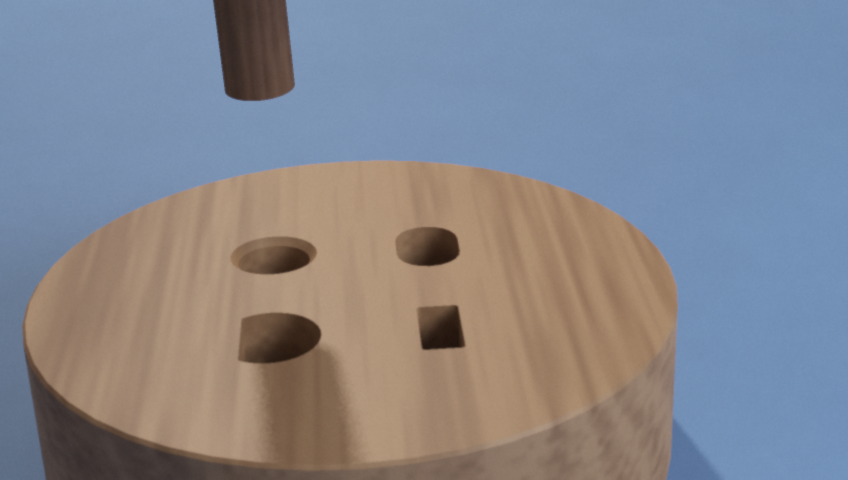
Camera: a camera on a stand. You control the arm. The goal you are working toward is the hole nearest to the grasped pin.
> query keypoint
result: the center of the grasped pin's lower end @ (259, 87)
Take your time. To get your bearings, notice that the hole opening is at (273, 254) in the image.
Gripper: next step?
Tilt the grasped pin's back end 2° to the far side, pivoting on its tip. Move the grasped pin 1.6 mm to the near side. Then push it straight in.
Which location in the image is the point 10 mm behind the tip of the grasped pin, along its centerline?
(253, 36)
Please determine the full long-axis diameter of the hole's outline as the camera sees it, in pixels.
72 px
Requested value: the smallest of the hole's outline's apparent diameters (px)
31 px
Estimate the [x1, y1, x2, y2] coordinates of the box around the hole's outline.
[237, 239, 309, 271]
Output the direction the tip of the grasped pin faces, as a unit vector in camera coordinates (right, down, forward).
[0.06, 0.88, 0.47]
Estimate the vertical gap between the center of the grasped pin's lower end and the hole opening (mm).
33.9 mm
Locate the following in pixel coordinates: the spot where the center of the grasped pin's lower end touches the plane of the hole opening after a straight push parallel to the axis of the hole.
(273, 251)
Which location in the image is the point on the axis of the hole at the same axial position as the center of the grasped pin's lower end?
(259, 90)
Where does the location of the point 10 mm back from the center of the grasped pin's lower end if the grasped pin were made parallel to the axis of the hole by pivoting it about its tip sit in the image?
(255, 35)
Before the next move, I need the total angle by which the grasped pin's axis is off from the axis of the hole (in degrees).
3°
